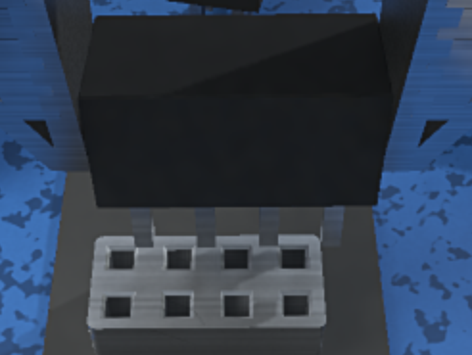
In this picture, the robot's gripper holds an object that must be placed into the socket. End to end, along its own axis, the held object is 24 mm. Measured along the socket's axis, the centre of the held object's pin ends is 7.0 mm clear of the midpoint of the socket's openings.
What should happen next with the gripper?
Tilt the object's upper end 8.1 degrees toward the viewer, pivoting on its lower end. Shift the object 4.3 mm to the left and 4.5 mm toward the viewer. Then slide it straight in.

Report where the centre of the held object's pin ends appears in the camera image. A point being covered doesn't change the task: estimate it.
(237,220)

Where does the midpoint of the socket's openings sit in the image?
(207,280)

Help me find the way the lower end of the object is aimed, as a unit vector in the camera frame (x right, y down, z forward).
[0.01, 0.63, 0.78]

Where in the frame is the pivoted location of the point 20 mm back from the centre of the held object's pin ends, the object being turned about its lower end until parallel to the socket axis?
(237,101)

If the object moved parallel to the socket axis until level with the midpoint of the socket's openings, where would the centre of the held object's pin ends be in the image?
(237,253)
